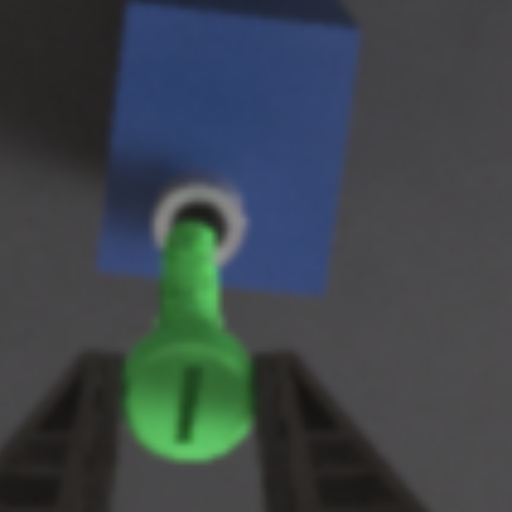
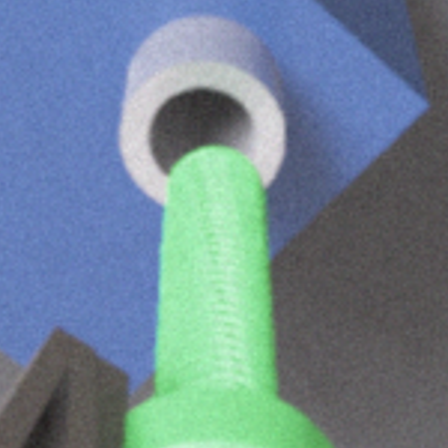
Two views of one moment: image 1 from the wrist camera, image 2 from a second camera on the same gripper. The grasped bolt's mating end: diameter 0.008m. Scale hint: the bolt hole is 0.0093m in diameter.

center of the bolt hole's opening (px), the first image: [198, 228]
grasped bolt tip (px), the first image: [188, 245]
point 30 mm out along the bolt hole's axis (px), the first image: [194, 287]
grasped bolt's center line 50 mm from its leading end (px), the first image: [188, 386]
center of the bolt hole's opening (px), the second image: [202, 139]
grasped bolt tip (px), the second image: [216, 192]
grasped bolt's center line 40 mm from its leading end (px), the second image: [215, 433]
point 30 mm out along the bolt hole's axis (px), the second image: [195, 309]
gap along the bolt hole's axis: 9.2 mm
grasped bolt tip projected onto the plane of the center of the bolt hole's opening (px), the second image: [217, 145]
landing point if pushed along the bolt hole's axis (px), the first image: [189, 229]
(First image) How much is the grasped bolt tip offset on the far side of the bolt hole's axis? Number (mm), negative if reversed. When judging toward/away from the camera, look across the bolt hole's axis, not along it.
0.3
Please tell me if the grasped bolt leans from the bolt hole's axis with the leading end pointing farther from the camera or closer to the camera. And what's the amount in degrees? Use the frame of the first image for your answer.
closer, 3 degrees
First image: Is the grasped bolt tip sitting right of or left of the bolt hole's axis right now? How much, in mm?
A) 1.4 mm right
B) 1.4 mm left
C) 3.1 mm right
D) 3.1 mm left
B
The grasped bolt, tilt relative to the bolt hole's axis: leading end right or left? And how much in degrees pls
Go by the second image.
0 degrees
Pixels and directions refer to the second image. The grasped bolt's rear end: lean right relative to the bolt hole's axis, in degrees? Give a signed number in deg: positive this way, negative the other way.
0
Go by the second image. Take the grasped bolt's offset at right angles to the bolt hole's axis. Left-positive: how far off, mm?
-1.3 mm
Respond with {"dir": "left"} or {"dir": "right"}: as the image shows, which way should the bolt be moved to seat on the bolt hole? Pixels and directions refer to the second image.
{"dir": "left"}
